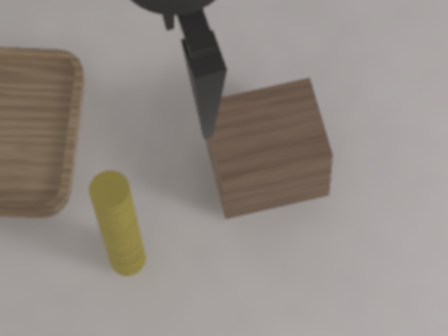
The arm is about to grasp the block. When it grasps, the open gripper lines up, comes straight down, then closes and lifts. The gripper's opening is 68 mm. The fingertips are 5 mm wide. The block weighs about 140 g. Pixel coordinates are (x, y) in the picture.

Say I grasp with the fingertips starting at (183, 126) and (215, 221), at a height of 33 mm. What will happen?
The fingers miss it, and close on air.
